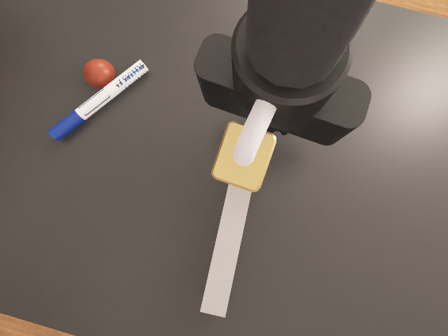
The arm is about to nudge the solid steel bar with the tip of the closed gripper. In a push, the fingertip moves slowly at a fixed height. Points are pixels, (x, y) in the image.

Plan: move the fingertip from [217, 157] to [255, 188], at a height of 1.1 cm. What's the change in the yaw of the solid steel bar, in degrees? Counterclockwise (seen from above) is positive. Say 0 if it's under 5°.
-24
